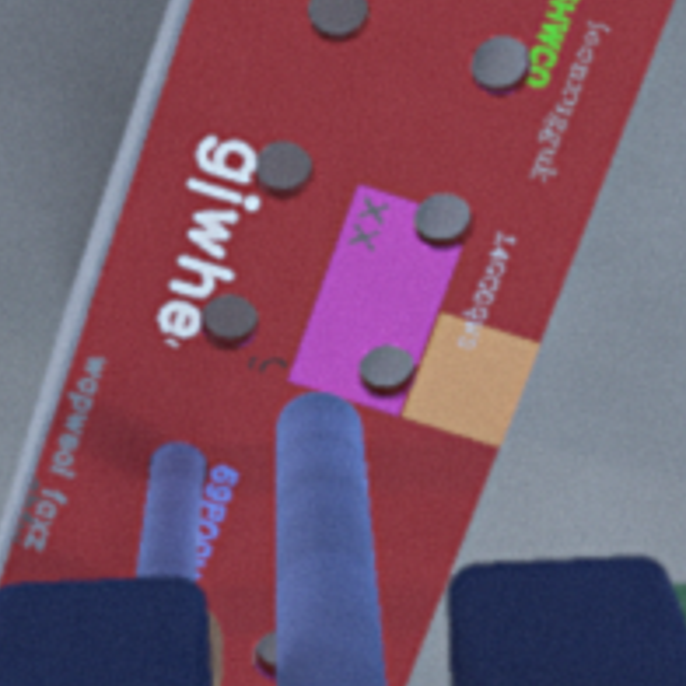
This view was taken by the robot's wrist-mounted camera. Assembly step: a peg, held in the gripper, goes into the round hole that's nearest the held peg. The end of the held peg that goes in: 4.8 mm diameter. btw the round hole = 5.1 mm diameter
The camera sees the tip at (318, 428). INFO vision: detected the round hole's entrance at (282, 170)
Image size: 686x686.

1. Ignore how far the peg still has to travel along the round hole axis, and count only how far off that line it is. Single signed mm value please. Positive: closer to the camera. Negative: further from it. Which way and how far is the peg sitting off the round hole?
3.9
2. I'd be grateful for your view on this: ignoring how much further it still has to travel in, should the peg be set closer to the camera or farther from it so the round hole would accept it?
farther
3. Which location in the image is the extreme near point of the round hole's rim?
(282, 142)
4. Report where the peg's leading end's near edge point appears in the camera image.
(318, 389)
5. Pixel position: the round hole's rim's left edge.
(252, 171)
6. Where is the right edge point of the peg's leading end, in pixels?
(361, 427)
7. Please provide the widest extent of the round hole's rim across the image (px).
60
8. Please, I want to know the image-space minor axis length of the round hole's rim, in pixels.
57
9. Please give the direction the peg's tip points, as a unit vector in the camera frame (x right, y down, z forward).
[0.00, -0.25, 0.97]
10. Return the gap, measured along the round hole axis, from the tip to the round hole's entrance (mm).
64.2
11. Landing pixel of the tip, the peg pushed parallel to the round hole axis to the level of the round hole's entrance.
(304, 126)
